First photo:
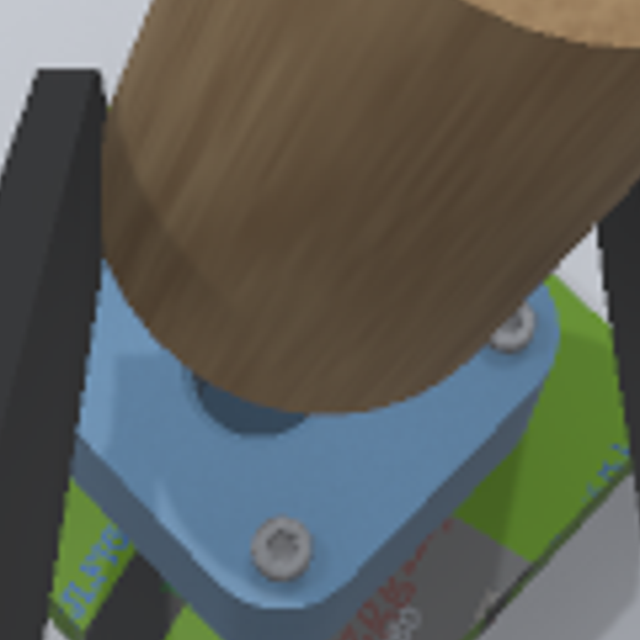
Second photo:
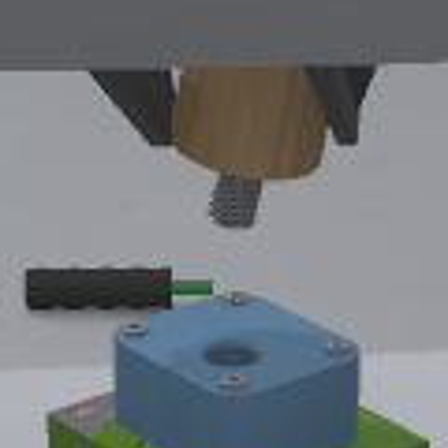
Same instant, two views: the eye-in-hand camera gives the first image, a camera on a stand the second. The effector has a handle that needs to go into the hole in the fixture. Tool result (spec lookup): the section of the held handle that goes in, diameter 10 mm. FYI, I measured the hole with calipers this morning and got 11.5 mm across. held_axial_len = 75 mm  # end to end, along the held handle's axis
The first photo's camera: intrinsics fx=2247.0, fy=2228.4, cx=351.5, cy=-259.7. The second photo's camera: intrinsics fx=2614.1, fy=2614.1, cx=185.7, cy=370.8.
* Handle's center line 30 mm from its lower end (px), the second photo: (257, 82)
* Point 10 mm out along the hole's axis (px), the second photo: (232, 309)
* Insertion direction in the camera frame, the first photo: [-0.06, 0.55, 0.83]
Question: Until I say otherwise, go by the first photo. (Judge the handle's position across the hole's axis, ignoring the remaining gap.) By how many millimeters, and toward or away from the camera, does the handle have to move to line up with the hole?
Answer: 2.0 mm away from the camera.
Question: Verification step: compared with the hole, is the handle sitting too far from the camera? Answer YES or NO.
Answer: NO
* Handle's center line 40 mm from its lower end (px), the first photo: (403, 53)
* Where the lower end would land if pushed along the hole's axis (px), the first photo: (259, 390)
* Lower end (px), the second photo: (231, 220)
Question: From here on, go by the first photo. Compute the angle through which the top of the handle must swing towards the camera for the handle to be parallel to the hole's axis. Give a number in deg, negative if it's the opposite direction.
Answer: -1
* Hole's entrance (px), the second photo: (232, 353)
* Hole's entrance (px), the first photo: (259, 367)
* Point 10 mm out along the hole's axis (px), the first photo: (262, 329)
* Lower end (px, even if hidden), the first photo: (268, 264)
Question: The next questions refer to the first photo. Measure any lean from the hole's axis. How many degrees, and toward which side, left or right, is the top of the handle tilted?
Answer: 10 degrees, right
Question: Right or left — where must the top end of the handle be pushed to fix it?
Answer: It must be pushed to the left.
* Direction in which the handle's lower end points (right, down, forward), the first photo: [-0.23, 0.51, 0.83]
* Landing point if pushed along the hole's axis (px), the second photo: (231, 357)
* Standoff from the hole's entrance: 30.3 mm
